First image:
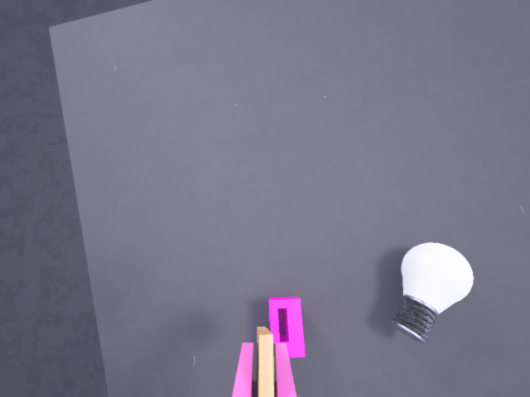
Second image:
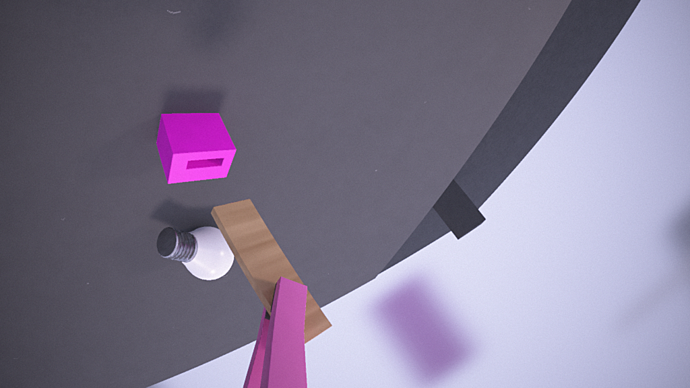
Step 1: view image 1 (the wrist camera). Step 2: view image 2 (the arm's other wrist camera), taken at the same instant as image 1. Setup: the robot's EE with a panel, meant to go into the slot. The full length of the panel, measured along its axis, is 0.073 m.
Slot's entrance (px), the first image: (283, 325)
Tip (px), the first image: (261, 346)
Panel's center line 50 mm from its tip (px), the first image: (264, 360)
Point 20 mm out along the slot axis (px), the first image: (285, 329)
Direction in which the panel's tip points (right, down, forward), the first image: [-0.04, 0.43, 0.90]
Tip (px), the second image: (230, 205)
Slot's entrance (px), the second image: (205, 163)
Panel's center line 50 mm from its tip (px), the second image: (284, 295)
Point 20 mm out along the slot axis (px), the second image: (216, 189)
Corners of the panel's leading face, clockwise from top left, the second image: (213, 206), (249, 198), (246, 204), (210, 212)
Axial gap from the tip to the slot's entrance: 43.9 mm
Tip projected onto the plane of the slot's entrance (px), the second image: (203, 143)
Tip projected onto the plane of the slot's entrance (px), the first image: (262, 333)
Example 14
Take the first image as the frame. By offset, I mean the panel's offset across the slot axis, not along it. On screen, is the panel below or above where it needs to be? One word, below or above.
below
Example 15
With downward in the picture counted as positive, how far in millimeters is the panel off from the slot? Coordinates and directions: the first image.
+5.6 mm
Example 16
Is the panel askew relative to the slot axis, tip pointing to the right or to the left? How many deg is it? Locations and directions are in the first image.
Left, 2 degrees
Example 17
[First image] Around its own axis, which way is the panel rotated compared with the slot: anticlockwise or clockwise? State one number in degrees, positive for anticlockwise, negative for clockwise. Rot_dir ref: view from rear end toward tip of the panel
-3
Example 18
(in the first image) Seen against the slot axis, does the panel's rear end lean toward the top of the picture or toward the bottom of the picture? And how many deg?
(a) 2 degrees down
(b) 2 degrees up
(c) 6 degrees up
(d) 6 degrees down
c
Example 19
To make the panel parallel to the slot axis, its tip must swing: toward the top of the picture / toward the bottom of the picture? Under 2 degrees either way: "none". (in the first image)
Up
